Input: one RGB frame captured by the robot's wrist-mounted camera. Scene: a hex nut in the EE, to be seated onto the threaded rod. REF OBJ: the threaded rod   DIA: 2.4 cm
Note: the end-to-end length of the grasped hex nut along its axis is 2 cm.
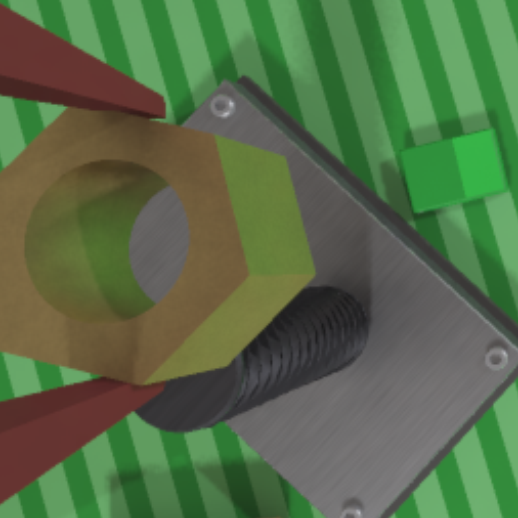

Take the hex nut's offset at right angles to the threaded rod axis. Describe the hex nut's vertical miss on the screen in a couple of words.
Too far up
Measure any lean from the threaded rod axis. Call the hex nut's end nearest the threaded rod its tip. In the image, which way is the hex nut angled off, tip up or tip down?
Tip down
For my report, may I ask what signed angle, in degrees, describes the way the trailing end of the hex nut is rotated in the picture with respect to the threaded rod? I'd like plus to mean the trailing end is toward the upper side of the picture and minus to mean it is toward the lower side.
+3°
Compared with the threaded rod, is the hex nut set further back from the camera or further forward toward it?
Further forward
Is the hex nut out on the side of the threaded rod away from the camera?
No
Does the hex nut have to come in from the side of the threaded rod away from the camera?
No
